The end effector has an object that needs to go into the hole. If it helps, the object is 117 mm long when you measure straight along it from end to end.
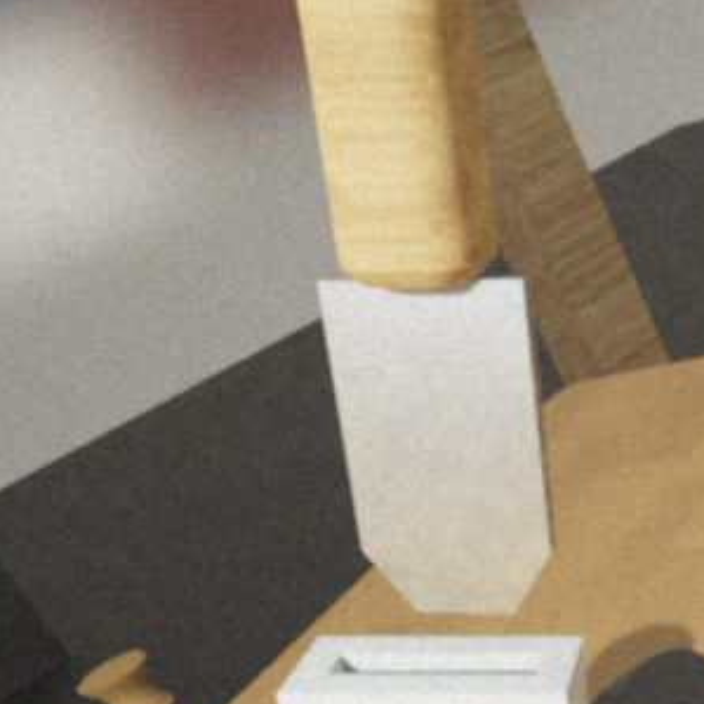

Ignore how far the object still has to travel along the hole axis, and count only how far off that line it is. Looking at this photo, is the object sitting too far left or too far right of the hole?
It's sitting too far right.

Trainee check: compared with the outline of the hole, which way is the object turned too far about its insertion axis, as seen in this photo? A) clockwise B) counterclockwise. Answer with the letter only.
A

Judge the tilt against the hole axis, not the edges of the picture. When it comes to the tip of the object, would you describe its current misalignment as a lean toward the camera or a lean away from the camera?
Toward

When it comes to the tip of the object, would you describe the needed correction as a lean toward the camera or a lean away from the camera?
Away
